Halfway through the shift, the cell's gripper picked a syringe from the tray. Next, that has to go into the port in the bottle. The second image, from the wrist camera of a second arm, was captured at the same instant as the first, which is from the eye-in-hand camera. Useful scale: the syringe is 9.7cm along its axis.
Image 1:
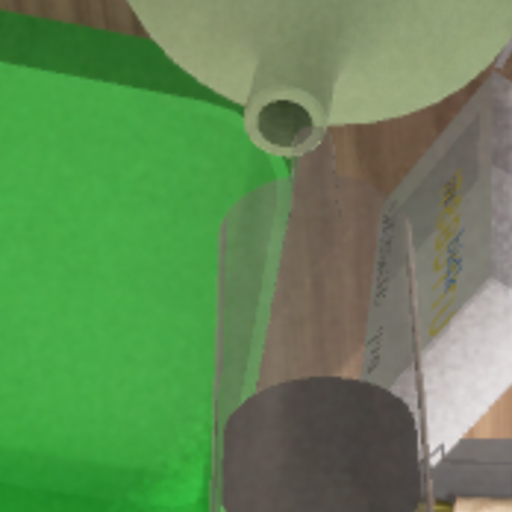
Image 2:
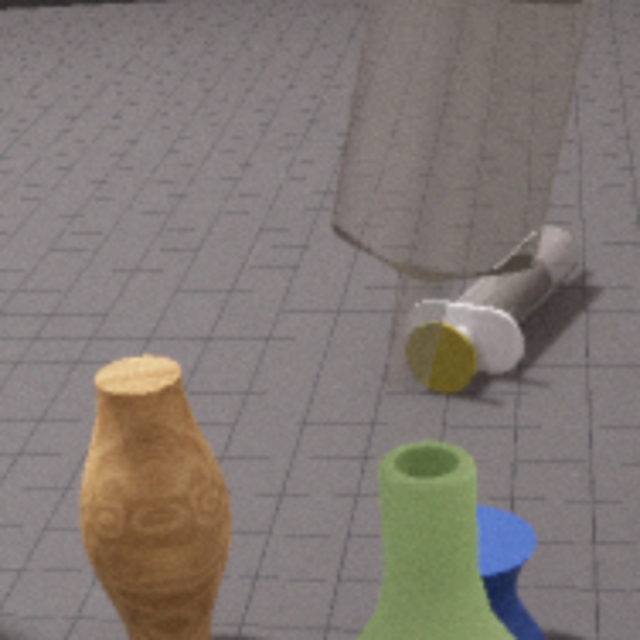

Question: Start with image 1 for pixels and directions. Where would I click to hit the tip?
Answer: (313, 139)
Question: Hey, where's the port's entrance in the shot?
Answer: (284, 123)
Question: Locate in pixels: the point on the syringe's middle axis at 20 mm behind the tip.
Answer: (317, 298)
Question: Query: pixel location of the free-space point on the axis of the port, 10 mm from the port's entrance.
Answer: (272, 179)
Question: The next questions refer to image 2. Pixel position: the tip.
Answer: (404, 383)
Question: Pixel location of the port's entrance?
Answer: (426, 462)
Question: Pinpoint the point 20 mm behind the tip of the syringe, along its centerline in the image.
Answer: (448, 162)
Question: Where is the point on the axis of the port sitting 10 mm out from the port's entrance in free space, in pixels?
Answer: (422, 357)
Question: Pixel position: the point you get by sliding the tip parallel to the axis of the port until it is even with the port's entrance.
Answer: (407, 442)
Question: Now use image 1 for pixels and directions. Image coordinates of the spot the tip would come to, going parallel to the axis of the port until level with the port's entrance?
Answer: (319, 108)
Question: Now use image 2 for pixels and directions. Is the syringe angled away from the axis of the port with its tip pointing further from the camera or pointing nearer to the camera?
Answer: Nearer
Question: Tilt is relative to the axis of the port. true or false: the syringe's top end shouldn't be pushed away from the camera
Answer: true
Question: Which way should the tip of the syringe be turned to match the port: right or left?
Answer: Right
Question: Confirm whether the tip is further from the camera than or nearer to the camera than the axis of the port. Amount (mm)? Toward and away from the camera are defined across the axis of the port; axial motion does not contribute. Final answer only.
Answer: 3.7 mm further
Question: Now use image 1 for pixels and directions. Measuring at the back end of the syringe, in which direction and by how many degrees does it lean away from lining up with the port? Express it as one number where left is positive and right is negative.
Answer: -8.6°
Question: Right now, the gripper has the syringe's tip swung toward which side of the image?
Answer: Left
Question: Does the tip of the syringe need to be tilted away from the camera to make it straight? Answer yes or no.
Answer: yes
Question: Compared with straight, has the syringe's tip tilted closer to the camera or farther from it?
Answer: Closer to the camera.
